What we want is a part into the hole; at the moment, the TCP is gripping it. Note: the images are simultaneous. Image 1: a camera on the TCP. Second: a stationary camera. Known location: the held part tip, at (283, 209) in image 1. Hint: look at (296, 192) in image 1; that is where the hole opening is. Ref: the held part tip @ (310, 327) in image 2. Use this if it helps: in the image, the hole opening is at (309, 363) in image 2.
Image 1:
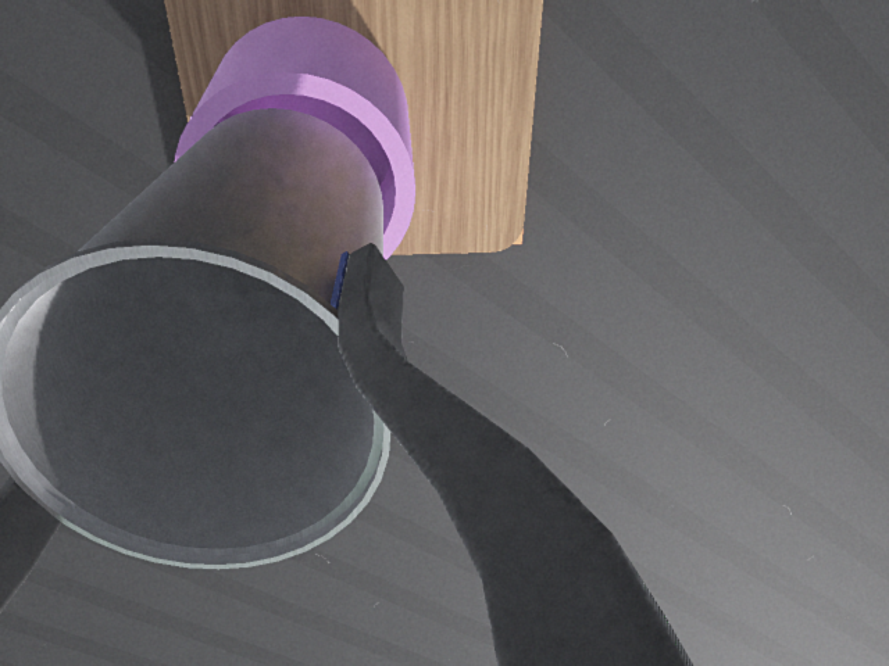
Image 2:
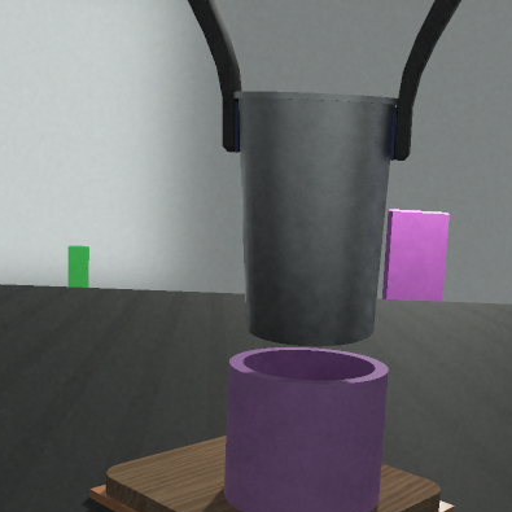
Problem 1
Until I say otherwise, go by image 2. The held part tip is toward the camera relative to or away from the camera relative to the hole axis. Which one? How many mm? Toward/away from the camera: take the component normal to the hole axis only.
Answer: toward, 3.1 mm
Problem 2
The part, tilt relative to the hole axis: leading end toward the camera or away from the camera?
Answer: away
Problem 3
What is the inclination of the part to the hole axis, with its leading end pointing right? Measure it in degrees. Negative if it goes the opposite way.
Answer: 1.3
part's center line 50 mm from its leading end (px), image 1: (238, 313)
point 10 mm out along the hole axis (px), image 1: (293, 210)
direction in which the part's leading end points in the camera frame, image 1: [-0.02, -0.52, 0.86]
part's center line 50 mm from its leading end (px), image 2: (314, 192)
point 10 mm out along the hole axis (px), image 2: (310, 338)
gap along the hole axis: 14.6 mm
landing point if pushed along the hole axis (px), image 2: (307, 365)
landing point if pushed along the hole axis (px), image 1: (289, 182)
